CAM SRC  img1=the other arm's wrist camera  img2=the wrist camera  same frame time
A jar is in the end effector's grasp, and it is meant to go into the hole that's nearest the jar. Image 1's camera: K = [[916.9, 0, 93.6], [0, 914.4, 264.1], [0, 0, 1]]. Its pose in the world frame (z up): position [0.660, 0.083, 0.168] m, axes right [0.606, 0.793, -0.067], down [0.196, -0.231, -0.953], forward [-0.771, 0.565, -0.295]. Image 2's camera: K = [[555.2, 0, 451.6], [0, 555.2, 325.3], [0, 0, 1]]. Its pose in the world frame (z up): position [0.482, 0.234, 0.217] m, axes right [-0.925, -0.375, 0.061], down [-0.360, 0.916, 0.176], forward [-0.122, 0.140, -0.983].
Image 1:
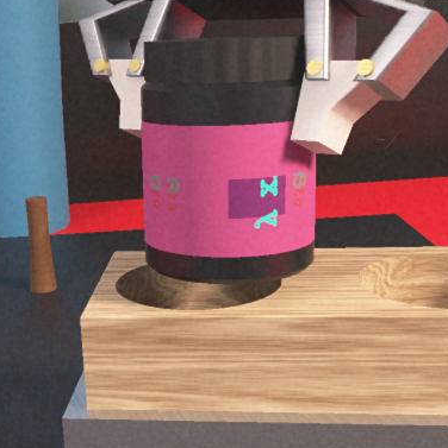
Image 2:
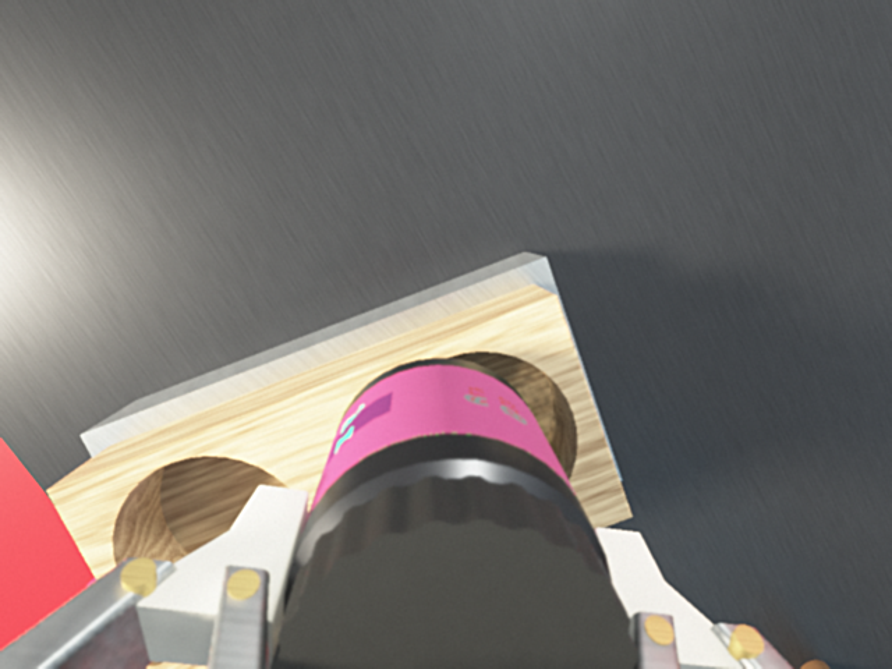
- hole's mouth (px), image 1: (197, 281)
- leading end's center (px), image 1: (228, 263)
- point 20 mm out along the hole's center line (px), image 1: (195, 224)
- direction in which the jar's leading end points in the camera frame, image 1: [0.04, 0.97, 0.25]
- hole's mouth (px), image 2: (480, 447)
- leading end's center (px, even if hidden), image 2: (437, 453)
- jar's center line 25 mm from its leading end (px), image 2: (441, 503)
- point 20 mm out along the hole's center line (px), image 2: (489, 479)
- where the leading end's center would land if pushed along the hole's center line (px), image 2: (436, 441)
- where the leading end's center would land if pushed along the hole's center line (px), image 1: (229, 287)
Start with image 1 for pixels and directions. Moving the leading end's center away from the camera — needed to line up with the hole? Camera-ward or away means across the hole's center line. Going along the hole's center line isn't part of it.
yes
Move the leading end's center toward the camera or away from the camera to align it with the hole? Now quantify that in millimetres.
7.1 mm away
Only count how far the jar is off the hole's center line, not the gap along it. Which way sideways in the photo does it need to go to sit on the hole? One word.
left
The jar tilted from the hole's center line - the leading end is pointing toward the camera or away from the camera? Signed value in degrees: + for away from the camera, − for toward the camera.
-3
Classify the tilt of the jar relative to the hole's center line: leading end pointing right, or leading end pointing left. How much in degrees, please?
1° left
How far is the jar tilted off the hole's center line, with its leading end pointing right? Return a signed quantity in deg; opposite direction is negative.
-1
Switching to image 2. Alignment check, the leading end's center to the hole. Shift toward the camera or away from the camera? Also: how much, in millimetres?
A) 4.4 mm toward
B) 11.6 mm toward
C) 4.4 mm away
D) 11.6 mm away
C
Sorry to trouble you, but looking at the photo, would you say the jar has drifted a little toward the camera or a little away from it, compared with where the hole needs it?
toward
